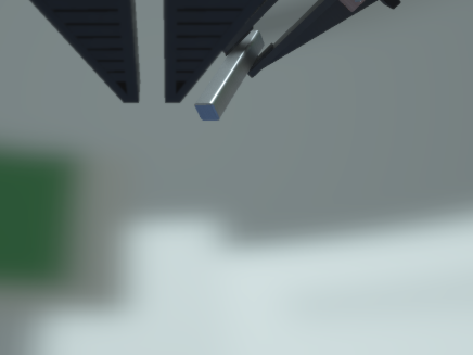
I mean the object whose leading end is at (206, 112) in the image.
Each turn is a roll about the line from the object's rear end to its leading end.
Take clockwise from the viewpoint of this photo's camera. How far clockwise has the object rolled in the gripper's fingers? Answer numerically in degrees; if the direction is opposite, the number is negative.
30
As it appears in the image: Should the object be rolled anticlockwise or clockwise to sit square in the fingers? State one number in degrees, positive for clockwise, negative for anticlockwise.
-30
